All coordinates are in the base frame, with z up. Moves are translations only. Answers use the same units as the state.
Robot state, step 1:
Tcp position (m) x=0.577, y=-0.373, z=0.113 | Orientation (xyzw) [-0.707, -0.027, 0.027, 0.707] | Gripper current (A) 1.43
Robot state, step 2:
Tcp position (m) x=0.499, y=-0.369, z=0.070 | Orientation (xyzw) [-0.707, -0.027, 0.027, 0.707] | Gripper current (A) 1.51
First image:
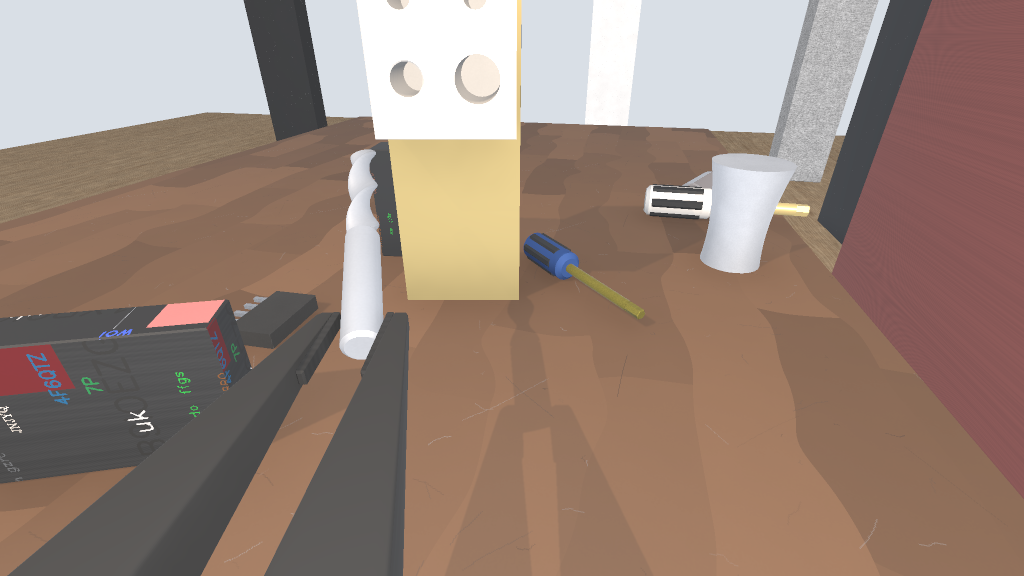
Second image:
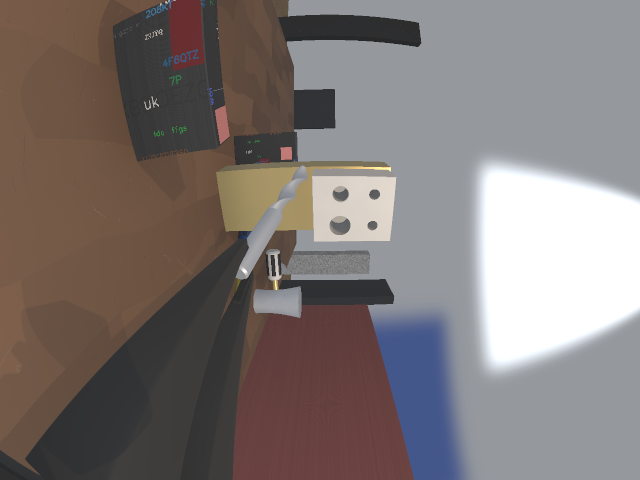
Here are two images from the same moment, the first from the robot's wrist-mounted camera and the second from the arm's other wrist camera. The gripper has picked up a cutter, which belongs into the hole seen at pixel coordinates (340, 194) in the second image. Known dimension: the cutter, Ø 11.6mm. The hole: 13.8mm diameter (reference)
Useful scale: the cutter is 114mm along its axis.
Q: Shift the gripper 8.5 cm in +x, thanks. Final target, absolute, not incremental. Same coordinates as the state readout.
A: x=0.584, y=-0.369, z=0.070
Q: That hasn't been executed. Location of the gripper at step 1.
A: x=0.577, y=-0.373, z=0.113
